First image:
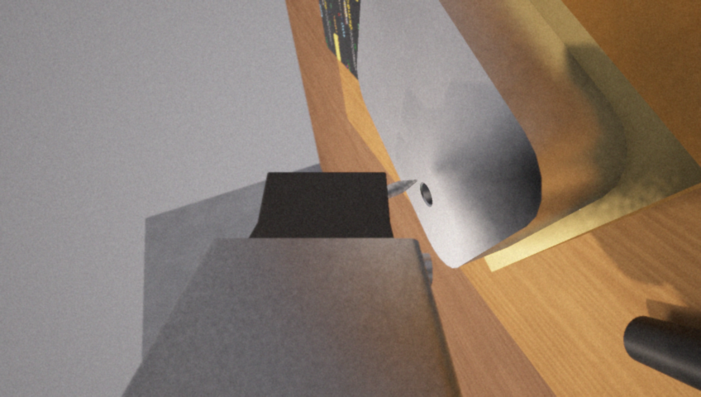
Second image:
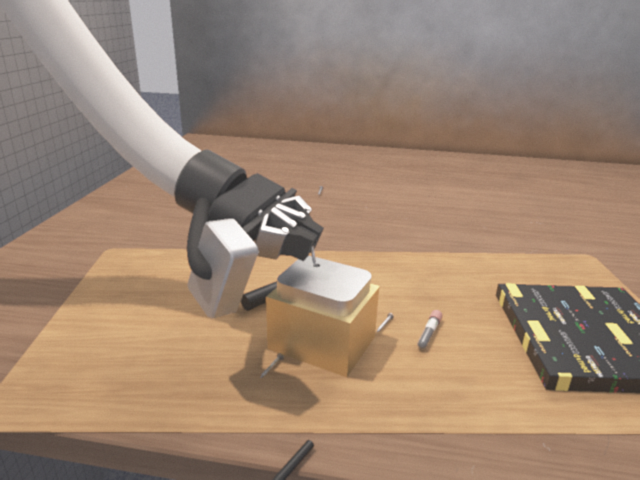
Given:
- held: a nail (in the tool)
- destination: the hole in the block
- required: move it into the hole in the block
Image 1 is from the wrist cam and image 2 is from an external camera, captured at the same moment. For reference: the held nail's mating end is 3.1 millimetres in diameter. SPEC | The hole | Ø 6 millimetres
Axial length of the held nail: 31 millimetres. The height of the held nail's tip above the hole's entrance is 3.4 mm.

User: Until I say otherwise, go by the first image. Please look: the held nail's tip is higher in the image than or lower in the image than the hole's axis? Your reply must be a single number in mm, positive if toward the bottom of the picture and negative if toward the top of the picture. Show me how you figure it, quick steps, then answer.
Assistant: Leading end at [416, 180], hole at [426, 194]
Gap along the axis ≈ 3.4 mm
Pushed straight in, it lands at [429, 176]
Its miss has a component of 16.3 px toward the top of the picture
Scale that way ≈ 3.95 px/mm
Offset = 16.3 / 3.95 = 4.1 mm
Answer: -4.1

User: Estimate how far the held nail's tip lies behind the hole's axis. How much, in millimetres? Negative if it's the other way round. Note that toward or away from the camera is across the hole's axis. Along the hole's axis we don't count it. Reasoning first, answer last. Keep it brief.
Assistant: The first image: leading end at [416, 180], hole at [426, 194]
The second image: leading end at [314, 266], hole at [316, 265]
Let g be the gap along the axis, d the offset away from the first image's camera, and s the offset downward in the first image
s ≈ -4.1 mm
In the first image it looks 0.9 mm out along the axis: 0.93 g + 0.36 d + 0.01 s = 0.9
In the second image it looks -1.4 mm across the axis (right is positive): 0.7 d - 0.71 s = -1.4
Solving: g = 3.4 mm, d = -6.2 mm
Answer: -6.2

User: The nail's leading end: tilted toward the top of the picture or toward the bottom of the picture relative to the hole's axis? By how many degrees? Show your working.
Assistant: Leading end at [416, 180]
10 mm back along its center line: [381, 194]
If it were straight, that would be at [379, 193]
The difference has a component of 2.2 px toward the bottom of the picture
At about 4.23 px/mm, that's 2.2 / 4.23 = 0.5 mm
Its back end leans asin(0.5 / 10) = 3° that way, so its leading end points toward the top of the picture
Answer: Up, 3 deg

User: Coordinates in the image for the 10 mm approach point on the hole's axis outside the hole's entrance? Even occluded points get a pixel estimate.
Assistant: [391, 206]

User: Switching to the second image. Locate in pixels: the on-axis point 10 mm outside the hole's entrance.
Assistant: [316, 255]

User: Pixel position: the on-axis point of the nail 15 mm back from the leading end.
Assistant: [312, 251]

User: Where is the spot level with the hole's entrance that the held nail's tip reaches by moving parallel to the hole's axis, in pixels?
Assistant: [314, 269]

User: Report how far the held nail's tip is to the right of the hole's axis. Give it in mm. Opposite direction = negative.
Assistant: -1.4

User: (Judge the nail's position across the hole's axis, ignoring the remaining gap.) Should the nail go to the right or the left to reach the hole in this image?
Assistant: The right
